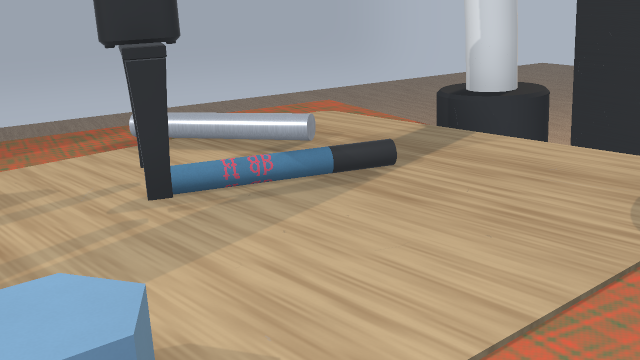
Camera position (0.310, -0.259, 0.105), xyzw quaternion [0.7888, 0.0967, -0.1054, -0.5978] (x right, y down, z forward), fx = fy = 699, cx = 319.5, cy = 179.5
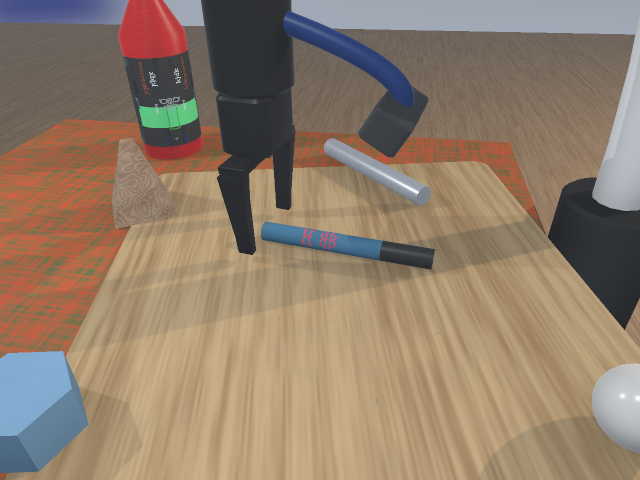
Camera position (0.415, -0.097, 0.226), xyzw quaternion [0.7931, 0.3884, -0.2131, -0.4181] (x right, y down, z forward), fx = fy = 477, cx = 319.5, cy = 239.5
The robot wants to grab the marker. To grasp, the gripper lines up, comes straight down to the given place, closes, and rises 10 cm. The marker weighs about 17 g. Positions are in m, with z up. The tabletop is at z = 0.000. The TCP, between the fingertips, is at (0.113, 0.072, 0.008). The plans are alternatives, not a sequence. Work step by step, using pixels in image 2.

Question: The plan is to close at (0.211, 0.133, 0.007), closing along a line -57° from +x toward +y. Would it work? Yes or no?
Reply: Open fingertips: (390, 279) and (407, 232)
Their height above the table: 0.007 m
Way in: clear.
The fingers overlap it by 0.009 m from their tips.
Width at the pads: 0.016 m
Once gripped, the pads press on it head-on.
Weight: about 17 g
Center of mass: (345, 244), 0.044 m horizontally from the middle of where it's gripped
The pads can hold that.
Answer: Yes

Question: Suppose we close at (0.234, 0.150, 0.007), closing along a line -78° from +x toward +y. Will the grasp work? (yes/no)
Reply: Open fingertips: (414, 282) and (457, 242)
Their height above the table: 0.007 m
Way in: clear.
The fingers overlap it by 0.009 m from their tips.
They only catch its edge, so the first finger pushes it aside.
Answer: no

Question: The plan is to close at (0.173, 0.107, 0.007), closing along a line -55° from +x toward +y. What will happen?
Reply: Open fingertips: (331, 268) and (353, 224)
Their height above the table: 0.007 m
Way in: clear.
The fingers overlap it by 0.009 m from their tips.
Width at the pads: 0.015 m
Once gripped, the pads press on it head-on.
Weight: about 17 g
Center of mass: (345, 244), 0.002 m horizontally from the middle of where it's gripped
The pads can hold that.
Answer: It's held firmly, and lifts cleanly.

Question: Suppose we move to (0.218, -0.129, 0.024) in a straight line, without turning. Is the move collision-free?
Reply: Path of the gripper's tip: (266, 227) to (22, 433)
Height above the table: 0.008 m to 0.024 m
After 0.031 m, a finger hits the marker at (270, 224).
Answer: No.

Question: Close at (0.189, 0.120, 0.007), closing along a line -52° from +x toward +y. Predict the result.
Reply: Open fingertips: (360, 272) and (375, 226)
Their height above the table: 0.007 m
Way in: clear.
The fingers overlap it by 0.009 m from their tips.
Width at the pads: 0.016 m
Once gripped, the pads press on it head-on.
Weight: about 17 g
Center of mass: (345, 244), 0.018 m horizontally from the middle of where it's gripped
The pads can hold that.
Answer: It's held firmly, and lifts cleanly.
